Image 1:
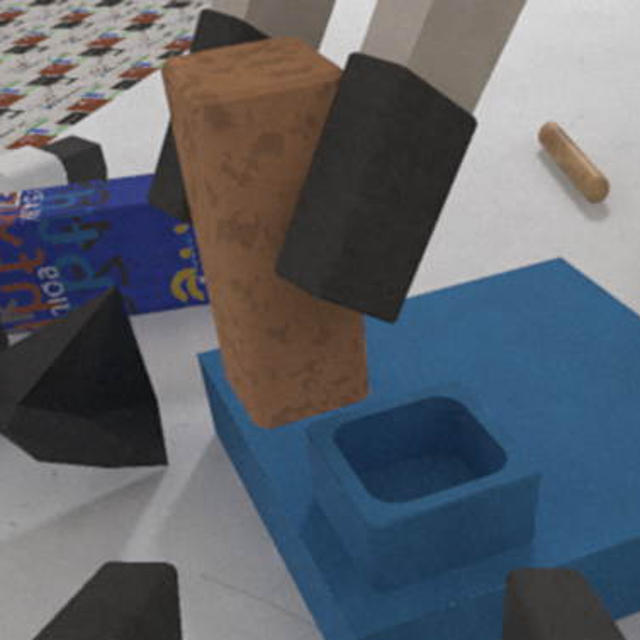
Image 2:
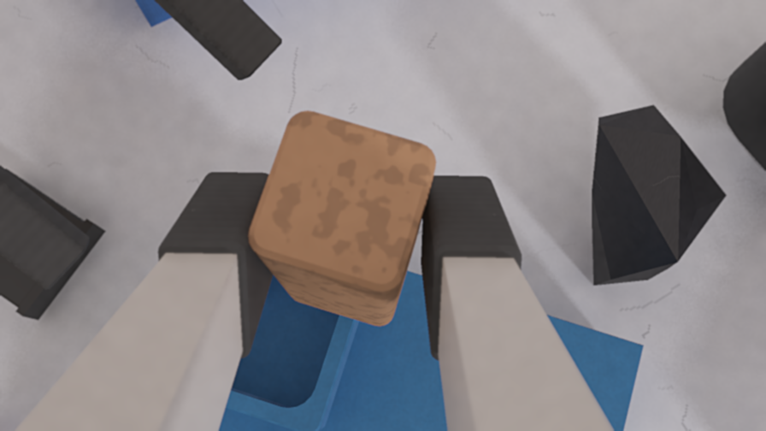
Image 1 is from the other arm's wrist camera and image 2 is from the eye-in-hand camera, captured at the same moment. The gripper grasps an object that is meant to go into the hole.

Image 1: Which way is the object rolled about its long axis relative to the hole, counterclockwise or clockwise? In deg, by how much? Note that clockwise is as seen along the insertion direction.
Counterclockwise, 0.6°
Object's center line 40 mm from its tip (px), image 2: (344, 205)
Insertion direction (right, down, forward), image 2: [-0.01, 0.23, 0.97]
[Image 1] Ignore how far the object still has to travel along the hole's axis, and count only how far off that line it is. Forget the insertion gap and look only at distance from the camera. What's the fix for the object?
Move it toward the camera.
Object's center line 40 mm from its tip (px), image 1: (255, 101)
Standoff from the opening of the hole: 9 mm
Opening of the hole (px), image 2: (265, 331)
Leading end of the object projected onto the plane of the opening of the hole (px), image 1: (303, 434)
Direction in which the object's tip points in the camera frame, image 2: [-0.01, 0.23, 0.97]
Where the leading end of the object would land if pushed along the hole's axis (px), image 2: (354, 271)
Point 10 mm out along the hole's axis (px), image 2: (257, 326)
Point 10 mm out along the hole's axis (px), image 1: (416, 392)
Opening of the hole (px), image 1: (418, 446)
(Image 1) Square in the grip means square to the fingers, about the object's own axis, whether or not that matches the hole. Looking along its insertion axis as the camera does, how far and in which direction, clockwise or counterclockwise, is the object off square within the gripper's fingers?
It's 16.3° clockwise off square in the fingers.
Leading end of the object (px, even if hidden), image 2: (353, 262)
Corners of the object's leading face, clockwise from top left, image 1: (228, 375), (327, 347), (368, 399), (262, 431)
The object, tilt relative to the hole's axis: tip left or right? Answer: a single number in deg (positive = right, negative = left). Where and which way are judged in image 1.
0.0
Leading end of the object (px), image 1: (296, 387)
